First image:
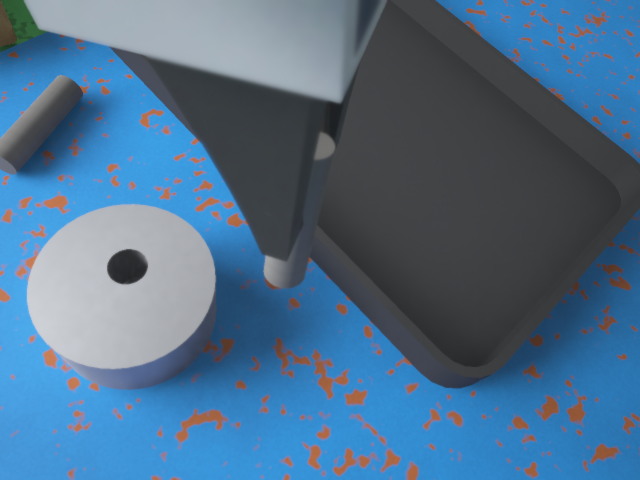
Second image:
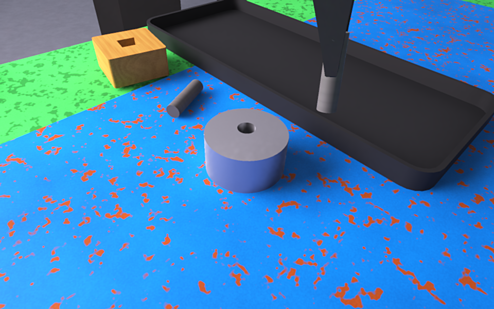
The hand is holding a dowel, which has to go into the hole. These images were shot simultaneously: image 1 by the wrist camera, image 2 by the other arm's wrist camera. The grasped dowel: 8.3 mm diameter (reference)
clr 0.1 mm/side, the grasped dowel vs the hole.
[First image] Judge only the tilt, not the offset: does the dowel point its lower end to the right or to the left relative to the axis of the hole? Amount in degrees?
3° left
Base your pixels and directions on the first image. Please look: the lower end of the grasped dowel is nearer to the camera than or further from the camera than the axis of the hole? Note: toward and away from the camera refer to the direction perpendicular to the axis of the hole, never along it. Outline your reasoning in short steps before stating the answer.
The first image: lower end at (284, 271), hole at (127, 266)
The second image: lower end at (326, 109), hole at (246, 127)
Let g be the gap along the axis, d the offset away from the first image's camera, and s the offset to the right in the first image
s ≈ 31.6 mm
In the first image it looks -11.4 mm out along the axis: 0.45 g + 0.85 d - 0.26 s = -11.4
In the second image it looks 9.2 mm out along the axis: 0.8 g + 0.59 d + 0.13 s = 9.2
Solving: g = 15.0 mm, d = -11.7 mm
Answer: Nearer
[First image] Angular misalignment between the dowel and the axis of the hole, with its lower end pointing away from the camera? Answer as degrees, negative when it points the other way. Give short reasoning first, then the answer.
If it were straight, the dowel would be seen about 25° from end-on
It's seen about 41° from end-on
Its back end leans 41 - 25 = 16° further from the camera, so its lower end points nearer to the camera
Answer: -16
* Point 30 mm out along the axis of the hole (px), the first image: (98, 191)
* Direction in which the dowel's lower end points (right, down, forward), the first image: [-0.17, 0.69, 0.71]
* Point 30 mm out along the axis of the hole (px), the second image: (249, 67)
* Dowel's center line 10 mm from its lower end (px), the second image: (330, 86)
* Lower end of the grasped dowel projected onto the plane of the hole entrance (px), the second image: (320, 136)
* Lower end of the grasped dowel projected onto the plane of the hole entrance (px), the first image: (277, 298)
